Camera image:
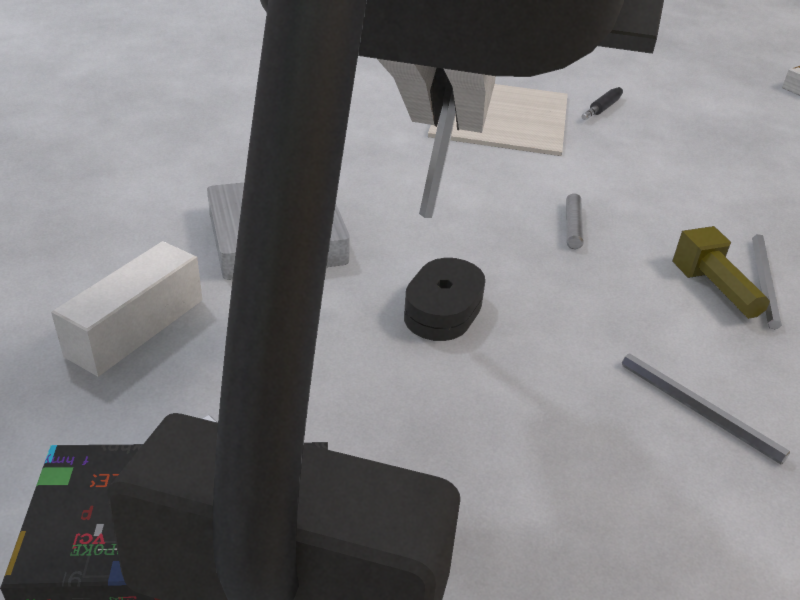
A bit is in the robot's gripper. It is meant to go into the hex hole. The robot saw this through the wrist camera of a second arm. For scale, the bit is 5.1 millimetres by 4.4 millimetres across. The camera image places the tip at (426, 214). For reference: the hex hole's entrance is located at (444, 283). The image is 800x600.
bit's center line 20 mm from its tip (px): (437, 164)
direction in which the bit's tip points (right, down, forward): [-0.15, 0.71, 0.69]
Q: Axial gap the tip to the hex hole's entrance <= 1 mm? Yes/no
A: no
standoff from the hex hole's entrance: 30.1 mm
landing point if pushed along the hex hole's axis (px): (419, 286)
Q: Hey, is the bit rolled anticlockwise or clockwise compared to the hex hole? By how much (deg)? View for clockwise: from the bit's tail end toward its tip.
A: 10° anticlockwise
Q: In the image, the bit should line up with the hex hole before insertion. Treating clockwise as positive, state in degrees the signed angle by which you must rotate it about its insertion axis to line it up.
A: +10°
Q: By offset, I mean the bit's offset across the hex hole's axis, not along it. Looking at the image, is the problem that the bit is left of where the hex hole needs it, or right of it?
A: It's left of it.
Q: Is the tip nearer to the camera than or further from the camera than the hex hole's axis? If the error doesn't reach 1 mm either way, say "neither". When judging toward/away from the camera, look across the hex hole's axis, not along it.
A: nearer
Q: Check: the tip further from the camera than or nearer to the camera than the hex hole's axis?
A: nearer
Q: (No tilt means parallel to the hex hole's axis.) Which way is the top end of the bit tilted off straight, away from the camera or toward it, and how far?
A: Toward the camera, 5 degrees
